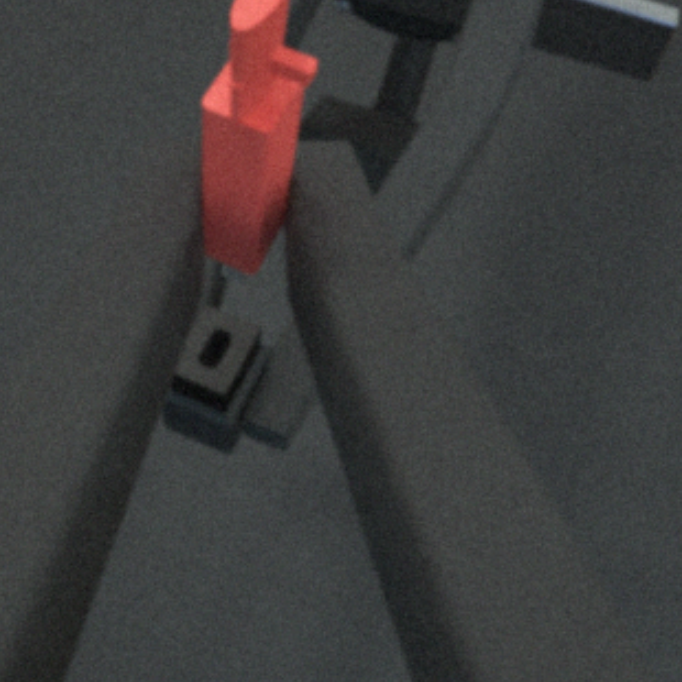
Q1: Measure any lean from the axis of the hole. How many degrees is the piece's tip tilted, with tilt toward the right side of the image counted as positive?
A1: -1.7°

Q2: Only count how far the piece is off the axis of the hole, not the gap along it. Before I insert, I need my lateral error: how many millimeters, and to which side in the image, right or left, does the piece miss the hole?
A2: 4 mm, right

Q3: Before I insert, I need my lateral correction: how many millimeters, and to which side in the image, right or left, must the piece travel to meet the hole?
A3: 4 mm, left

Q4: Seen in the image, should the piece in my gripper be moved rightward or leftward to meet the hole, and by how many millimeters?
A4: Leftward, 4 mm

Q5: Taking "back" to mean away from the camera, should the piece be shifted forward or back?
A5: back

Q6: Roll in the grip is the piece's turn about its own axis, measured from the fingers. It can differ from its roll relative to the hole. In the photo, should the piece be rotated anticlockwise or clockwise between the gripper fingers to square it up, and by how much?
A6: It should be rotated 25.9° anticlockwise between the fingers.

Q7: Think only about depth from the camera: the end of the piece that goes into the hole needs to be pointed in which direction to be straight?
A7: Toward the camera

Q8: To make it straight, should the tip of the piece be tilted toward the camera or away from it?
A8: The tip should be tilted 6.3° toward the camera.
